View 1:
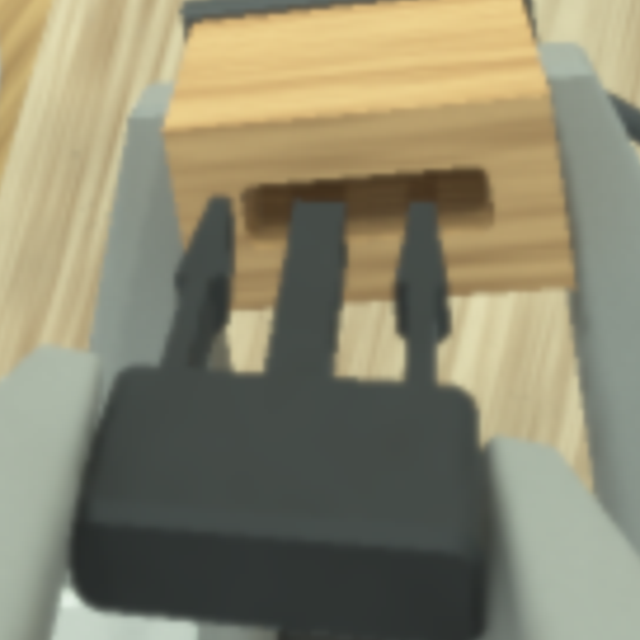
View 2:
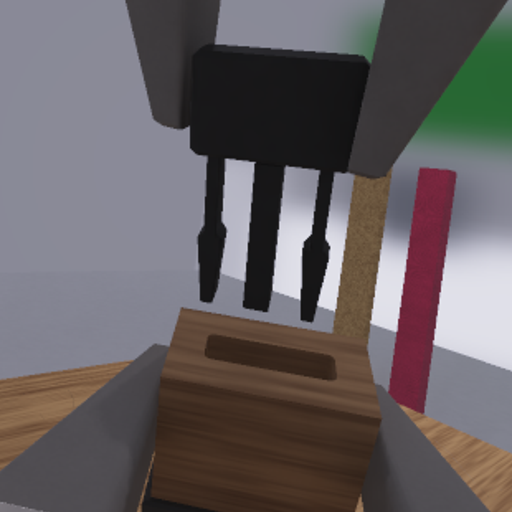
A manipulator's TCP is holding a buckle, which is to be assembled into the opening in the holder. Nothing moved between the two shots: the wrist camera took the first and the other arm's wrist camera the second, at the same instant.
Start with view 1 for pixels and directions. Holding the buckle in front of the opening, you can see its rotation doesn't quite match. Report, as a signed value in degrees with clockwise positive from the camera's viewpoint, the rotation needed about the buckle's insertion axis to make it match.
-6 degrees

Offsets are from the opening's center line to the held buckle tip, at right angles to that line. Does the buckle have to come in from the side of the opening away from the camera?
No

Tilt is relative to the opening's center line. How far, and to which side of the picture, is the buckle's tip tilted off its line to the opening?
3° to the right

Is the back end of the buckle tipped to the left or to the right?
left

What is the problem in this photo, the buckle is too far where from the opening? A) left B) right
A

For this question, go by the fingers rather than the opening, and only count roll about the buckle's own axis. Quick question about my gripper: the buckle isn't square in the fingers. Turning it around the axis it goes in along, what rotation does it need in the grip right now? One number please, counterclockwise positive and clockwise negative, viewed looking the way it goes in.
-12°

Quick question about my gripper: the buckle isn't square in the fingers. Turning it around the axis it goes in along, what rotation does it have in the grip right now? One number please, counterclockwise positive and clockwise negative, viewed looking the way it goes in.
12°
